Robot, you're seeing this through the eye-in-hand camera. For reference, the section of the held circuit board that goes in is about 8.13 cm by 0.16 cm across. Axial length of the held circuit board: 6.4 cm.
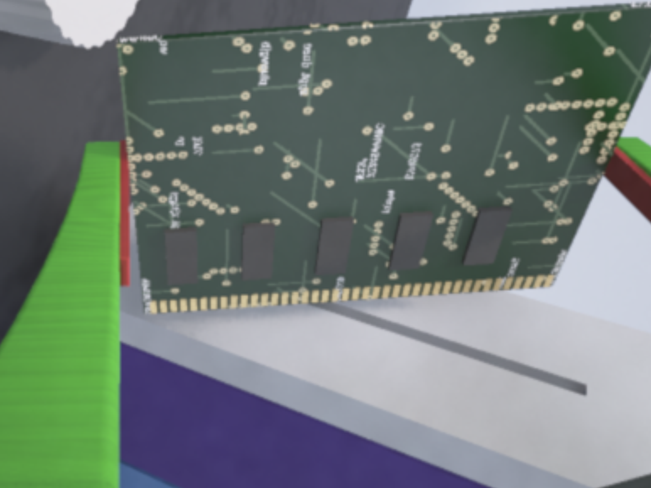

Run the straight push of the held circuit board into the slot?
Not yet. Swing the held circuit board's back end 2° left, pivoting on its leading end. Turn it 30° clockwise, as seen from its back end. Shift the held circuit board 0.6 cm right and 0.7 cm to the far side. Then push it straight in.

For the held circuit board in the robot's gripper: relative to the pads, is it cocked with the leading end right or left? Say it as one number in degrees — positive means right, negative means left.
4
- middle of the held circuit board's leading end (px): (346, 298)
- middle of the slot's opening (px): (372, 320)
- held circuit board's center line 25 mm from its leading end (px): (362, 210)
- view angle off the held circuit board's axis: 39°
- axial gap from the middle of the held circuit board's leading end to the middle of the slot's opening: 1.5 cm
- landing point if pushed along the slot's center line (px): (341, 342)
